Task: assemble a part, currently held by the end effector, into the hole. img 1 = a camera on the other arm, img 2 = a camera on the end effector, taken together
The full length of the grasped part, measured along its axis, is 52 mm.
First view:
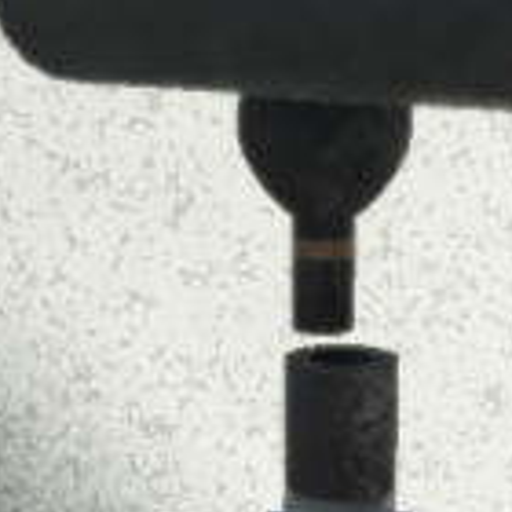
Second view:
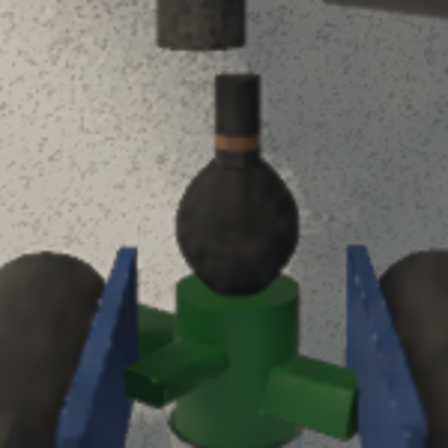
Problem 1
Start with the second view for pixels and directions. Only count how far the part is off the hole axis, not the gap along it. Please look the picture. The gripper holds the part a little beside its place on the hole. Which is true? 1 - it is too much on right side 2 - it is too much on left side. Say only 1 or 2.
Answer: 1
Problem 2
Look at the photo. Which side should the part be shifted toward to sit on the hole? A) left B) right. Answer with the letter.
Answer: A
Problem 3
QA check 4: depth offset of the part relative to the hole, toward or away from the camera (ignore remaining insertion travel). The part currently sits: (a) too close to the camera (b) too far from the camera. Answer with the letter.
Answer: a
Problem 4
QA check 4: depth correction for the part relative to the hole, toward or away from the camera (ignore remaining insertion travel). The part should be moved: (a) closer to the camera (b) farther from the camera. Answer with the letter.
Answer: b
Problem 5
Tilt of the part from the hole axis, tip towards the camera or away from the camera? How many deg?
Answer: 0.4 deg towards
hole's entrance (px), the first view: (341, 357)
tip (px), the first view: (322, 329)
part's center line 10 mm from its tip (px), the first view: (324, 155)
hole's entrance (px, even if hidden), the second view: (201, 45)
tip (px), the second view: (237, 76)
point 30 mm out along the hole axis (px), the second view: (205, 409)
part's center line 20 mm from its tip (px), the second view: (237, 322)
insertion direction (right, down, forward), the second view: [0.00, -0.99, -0.14]
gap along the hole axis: 2 mm
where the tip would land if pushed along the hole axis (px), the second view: (237, 46)
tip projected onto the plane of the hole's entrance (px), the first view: (322, 369)
